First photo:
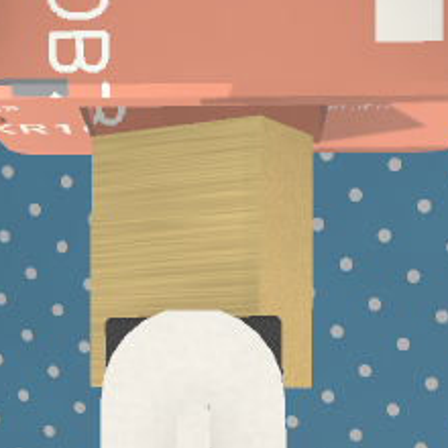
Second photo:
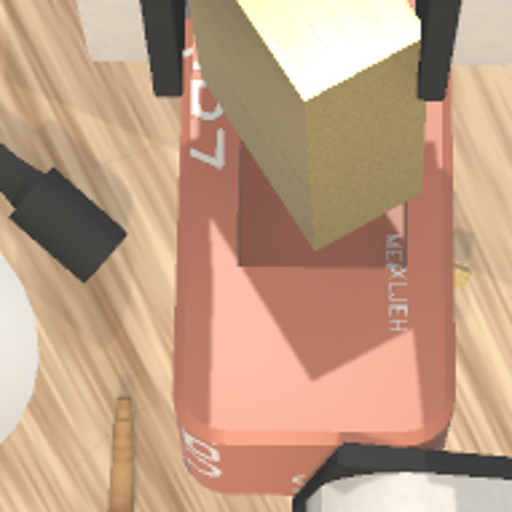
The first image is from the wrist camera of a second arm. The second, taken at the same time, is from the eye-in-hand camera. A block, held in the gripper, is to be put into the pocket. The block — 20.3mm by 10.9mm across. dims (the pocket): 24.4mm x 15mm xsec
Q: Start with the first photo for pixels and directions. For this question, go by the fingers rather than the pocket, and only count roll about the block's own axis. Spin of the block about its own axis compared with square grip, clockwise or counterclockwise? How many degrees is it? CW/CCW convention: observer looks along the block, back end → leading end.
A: Counterclockwise, 30.9°
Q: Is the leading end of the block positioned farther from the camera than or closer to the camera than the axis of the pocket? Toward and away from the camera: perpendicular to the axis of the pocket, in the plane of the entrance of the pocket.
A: Farther
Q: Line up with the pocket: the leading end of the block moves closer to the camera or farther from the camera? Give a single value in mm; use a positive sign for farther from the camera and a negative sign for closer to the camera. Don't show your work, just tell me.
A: -1.2
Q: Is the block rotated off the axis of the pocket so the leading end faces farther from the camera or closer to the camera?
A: Closer
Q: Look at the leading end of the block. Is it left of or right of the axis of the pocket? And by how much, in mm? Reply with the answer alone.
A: Left, 0.4 mm
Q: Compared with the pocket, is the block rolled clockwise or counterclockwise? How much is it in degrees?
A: Counterclockwise, 30.9°
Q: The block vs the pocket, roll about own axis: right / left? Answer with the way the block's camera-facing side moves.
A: Left
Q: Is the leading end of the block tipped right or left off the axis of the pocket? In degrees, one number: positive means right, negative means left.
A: 0.8
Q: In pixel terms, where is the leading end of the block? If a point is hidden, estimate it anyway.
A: (201, 135)
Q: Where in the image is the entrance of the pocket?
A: (205, 126)
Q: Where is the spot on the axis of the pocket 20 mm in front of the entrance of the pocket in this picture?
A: (207, 319)
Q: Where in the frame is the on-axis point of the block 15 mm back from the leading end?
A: (201, 280)
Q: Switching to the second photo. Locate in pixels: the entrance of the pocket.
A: (323, 142)
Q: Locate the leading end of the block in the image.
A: (310, 134)
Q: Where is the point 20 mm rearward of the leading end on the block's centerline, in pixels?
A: (301, 11)
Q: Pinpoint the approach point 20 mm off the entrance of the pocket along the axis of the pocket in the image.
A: (327, 24)
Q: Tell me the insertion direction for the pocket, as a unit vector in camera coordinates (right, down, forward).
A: [-0.01, 0.28, 0.96]
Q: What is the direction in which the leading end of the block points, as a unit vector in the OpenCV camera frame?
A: [0.04, 0.29, 0.96]
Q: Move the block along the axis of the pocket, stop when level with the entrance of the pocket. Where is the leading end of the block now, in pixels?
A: (310, 138)
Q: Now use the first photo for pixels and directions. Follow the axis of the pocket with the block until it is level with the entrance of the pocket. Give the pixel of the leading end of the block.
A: (201, 129)
